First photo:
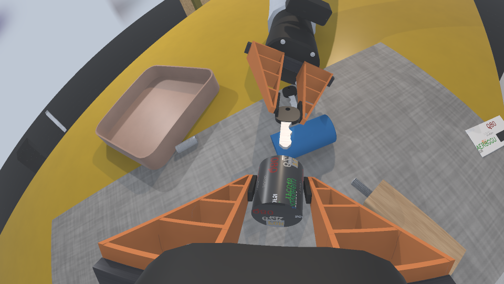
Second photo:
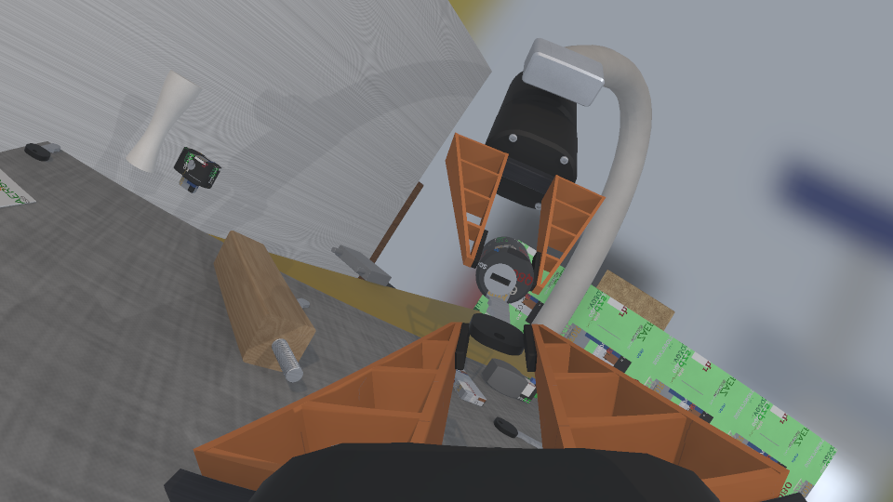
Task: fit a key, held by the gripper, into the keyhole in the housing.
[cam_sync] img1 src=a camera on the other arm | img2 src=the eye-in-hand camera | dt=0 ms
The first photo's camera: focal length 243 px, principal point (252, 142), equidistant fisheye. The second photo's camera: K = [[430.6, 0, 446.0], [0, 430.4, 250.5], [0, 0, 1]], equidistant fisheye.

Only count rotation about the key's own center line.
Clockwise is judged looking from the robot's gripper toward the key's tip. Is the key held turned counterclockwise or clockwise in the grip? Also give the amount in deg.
clockwise, 22.3°
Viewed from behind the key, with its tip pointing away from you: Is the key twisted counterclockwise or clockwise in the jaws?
clockwise
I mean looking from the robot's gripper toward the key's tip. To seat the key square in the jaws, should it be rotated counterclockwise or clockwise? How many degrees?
counterclockwise, 22.3°
